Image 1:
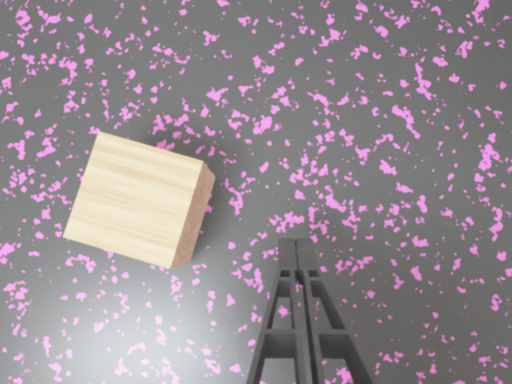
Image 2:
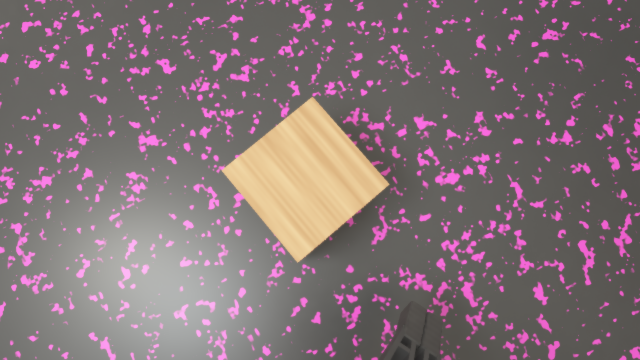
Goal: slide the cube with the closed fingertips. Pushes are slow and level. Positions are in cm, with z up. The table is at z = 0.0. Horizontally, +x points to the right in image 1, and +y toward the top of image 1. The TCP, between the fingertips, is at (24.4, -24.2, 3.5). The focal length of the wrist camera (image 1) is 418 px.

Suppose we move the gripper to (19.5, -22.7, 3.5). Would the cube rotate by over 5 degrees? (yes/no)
no

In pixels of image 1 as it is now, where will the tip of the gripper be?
(171, 208)

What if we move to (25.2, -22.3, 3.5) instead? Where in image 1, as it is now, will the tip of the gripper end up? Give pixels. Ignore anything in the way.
(313, 199)

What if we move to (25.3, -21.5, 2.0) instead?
(312, 183)

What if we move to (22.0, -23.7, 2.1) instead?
(236, 234)

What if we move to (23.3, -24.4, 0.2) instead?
(266, 250)
